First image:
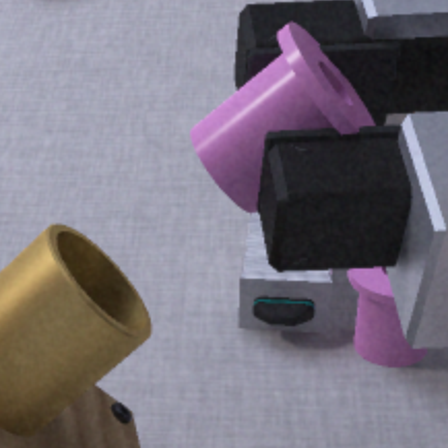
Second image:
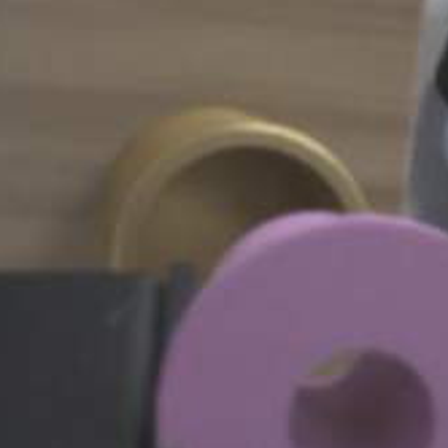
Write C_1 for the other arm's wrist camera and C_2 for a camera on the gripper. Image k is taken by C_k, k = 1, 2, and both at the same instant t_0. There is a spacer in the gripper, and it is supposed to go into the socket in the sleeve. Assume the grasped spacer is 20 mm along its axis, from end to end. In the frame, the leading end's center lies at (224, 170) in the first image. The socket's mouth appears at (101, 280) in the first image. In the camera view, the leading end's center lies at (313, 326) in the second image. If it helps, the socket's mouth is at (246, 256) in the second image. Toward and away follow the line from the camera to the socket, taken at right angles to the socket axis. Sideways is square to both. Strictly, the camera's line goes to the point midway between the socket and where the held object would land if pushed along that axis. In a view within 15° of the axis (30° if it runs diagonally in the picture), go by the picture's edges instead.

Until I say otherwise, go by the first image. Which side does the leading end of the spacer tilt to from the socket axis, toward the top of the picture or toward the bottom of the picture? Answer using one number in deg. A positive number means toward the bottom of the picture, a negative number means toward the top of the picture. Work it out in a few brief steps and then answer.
Leading end at (224, 170)
20 mm back along its center line: (333, 84)
If it were straight, that would be at (328, 76)
The difference has a component of 9.2 px toward the bottom of the picture
At about 6.95 px/mm, that's 9.2 / 6.95 = 1.3 mm
Its tail end leans asin(1.3 / 20) = 4° that way, so its leading end points toward the top of the picture
=> -4

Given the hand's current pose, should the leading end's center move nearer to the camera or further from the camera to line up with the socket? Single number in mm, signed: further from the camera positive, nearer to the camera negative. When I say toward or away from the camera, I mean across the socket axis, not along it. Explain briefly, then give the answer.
The first image: leading end at (224, 170), socket at (101, 280)
The second image: leading end at (313, 326), socket at (246, 256)
Let g be the gap along the axis, d the offset away from the first image's camera, and s the offset downward in the first image
s ≈ 0.0 mm
In the first image it looks 24.8 mm out along the axis: 0.95 g + 0.31 d = 24.8
In the second image it looks 6.7 mm out along the axis: 0.25 g + 0.95 d + 0.2 s = 6.7
Solving: g = 26.0 mm, d = 0.2 mm
=> -0.2
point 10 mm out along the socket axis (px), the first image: (147, 239)
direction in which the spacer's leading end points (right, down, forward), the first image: [-0.71, 0.51, 0.49]
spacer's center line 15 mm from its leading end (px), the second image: (346, 391)
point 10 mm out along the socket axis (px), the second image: (268, 278)
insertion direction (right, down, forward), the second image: [-0.19, -0.12, 0.97]
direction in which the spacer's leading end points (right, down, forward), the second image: [-0.09, -0.13, 0.99]
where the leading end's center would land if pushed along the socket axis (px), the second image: (247, 257)
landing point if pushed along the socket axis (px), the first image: (102, 280)
